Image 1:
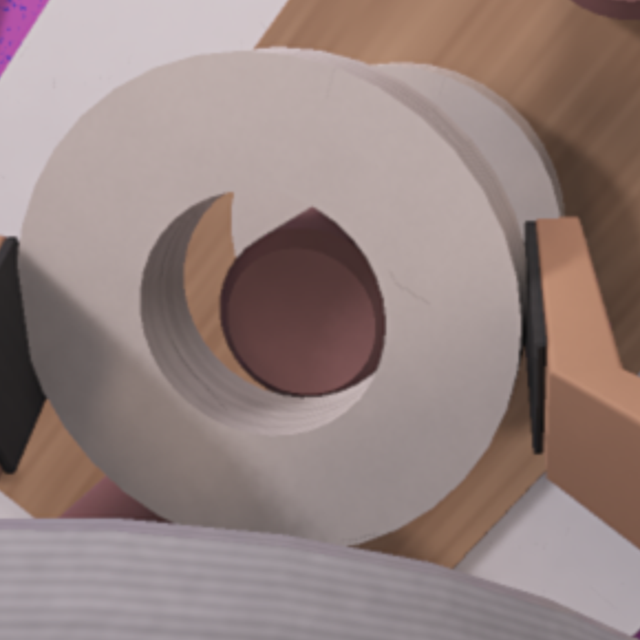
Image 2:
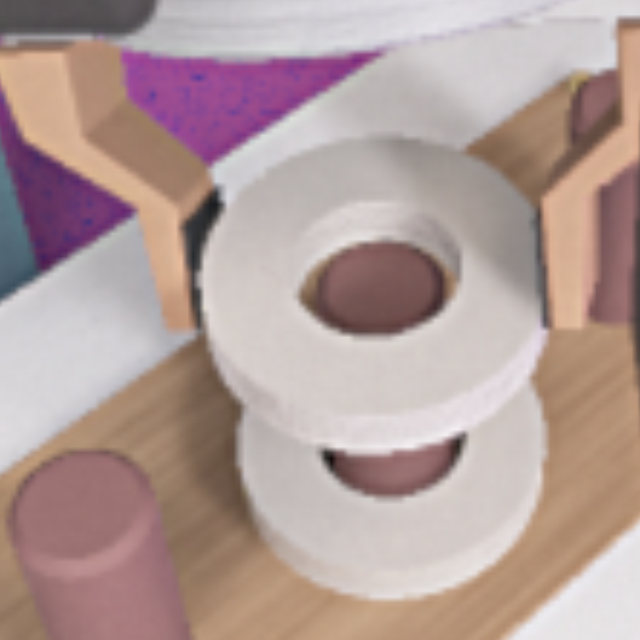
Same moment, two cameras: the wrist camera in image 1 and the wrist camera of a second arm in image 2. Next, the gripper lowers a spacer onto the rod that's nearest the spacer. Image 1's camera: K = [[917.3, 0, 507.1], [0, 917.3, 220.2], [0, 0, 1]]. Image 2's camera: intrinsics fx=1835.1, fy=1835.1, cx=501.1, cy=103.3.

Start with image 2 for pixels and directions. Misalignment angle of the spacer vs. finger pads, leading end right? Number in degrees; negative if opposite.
-9
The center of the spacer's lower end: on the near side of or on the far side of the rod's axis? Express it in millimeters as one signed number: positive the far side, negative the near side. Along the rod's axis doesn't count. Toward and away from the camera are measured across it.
-4.2
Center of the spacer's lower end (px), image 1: (294,288)
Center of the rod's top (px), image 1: (300,322)
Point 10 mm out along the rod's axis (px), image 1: (269,352)
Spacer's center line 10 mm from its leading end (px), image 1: (262,315)
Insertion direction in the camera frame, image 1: [0.12, -0.21, 0.97]
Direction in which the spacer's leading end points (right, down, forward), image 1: [0.13, -0.21, 0.97]
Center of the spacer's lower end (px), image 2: (379,305)
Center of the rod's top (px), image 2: (380,285)
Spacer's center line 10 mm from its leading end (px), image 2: (376,268)
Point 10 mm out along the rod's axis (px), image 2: (377,248)
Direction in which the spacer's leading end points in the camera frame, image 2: [0.00, 0.68, 0.74]
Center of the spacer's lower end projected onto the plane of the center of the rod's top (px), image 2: (379,306)
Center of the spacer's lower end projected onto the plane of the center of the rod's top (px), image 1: (295,288)
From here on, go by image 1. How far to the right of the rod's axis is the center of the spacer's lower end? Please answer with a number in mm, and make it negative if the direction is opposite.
-0.5
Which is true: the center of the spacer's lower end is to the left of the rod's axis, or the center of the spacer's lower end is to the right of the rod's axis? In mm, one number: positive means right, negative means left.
-0.5
